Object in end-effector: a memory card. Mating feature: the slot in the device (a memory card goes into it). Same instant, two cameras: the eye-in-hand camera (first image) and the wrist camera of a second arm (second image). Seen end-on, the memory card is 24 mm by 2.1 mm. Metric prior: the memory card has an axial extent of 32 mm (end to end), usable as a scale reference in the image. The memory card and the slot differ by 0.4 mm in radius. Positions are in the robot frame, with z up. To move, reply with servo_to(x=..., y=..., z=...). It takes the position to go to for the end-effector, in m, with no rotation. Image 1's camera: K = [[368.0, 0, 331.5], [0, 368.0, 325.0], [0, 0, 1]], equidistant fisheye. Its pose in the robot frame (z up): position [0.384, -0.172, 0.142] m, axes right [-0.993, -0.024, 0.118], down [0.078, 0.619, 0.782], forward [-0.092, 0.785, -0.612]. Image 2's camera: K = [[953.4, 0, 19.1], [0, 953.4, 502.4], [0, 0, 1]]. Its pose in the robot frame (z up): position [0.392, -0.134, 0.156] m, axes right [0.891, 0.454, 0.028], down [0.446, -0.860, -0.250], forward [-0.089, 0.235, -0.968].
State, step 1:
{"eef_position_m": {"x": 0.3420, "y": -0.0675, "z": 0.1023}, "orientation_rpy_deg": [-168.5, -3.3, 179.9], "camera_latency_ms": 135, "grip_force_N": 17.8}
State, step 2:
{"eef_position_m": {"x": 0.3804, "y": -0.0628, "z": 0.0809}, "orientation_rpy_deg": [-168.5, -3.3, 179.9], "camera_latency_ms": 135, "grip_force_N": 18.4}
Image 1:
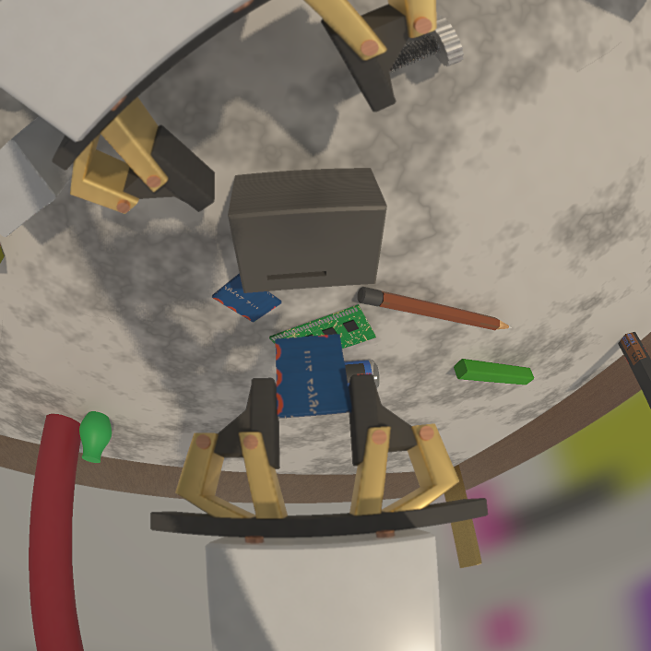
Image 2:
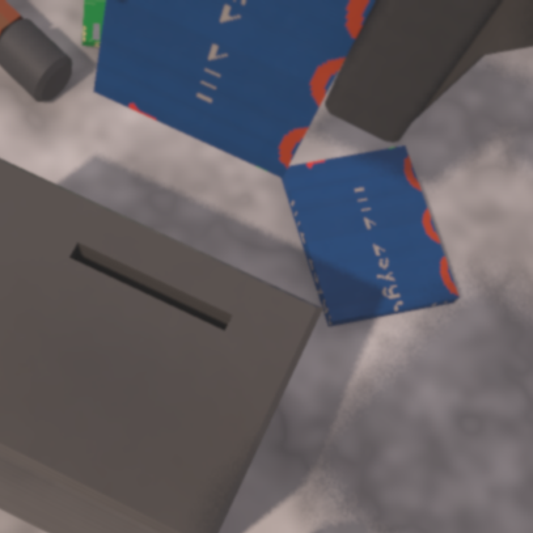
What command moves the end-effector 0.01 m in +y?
servo_to(x=0.3804, y=-0.0528, z=0.0809)
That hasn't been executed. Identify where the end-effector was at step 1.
{"x": 0.3420, "y": -0.0675, "z": 0.1023}
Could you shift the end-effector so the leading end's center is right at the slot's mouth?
servo_to(x=0.3826, y=-0.0673, z=0.0519)
